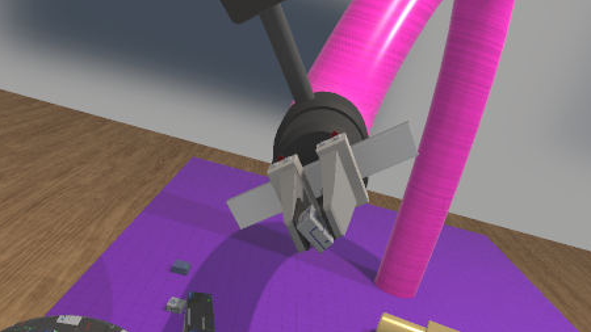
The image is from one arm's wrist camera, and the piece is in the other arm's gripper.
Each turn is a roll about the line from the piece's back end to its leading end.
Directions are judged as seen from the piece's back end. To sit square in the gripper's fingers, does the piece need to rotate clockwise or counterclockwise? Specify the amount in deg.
18 degrees counterclockwise

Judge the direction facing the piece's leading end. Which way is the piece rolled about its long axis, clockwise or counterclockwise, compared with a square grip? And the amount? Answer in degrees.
18 degrees counterclockwise

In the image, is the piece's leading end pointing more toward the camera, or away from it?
toward

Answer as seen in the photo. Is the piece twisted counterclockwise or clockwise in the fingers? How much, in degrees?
18 degrees counterclockwise

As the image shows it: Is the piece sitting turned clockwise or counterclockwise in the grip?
counterclockwise
